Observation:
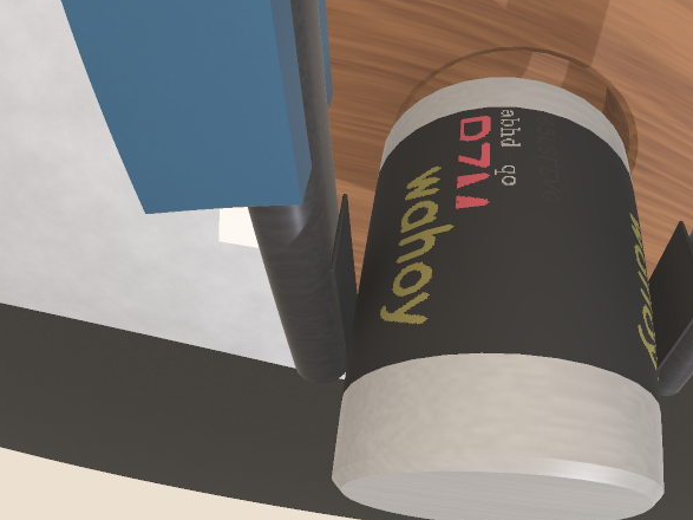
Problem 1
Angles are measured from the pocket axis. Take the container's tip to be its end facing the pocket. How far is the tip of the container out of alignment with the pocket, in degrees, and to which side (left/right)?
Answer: 4 degrees, right
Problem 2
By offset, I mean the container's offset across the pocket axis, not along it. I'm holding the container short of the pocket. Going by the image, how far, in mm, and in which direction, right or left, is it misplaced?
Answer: 3.2 mm, left
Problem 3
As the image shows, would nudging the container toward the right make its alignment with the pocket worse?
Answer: No
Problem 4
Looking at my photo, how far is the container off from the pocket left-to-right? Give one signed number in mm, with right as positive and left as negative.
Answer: -3.2 mm
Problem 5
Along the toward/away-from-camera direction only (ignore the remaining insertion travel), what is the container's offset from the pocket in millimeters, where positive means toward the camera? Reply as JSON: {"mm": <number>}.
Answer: {"mm": 2.4}
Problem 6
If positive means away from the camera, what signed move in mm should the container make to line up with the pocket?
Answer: +2.4 mm
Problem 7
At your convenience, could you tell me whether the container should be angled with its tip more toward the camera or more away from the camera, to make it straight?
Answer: Away
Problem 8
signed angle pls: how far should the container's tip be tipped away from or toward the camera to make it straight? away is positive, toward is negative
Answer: +6°
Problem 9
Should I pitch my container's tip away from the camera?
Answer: Yes.
